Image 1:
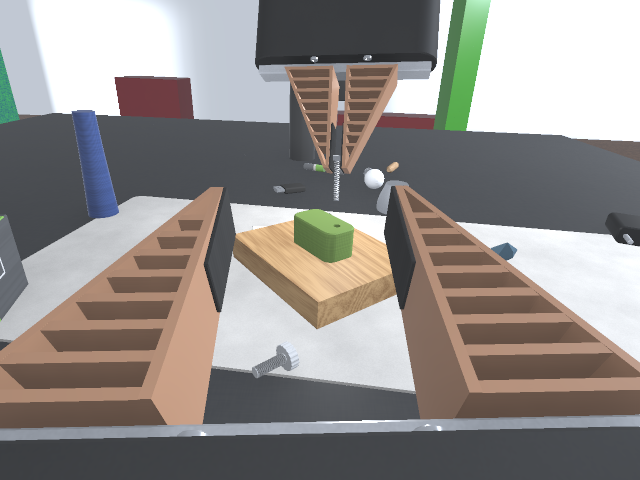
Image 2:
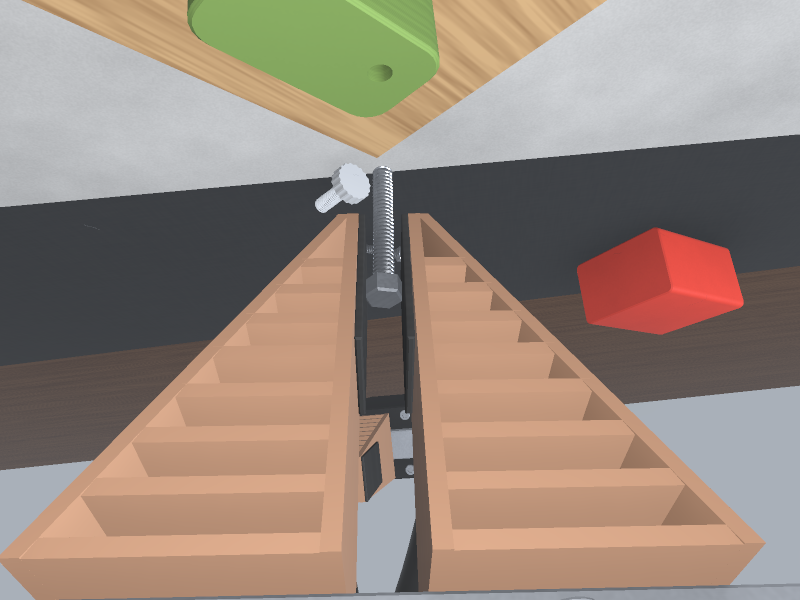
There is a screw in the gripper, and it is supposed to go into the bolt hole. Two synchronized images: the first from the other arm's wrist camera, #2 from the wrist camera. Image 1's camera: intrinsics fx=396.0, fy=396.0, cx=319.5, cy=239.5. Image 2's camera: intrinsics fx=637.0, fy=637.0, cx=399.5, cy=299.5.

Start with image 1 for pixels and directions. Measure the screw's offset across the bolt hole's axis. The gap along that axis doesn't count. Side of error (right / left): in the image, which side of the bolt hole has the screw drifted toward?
Left
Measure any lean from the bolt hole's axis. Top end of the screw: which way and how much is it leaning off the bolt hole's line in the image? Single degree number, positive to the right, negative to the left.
-2°
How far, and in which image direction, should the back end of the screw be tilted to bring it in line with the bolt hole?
2° to the right
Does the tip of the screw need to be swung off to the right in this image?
No.
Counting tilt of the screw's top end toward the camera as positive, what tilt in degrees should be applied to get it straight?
12°
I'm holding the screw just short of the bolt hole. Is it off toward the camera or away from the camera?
It's off toward the camera.
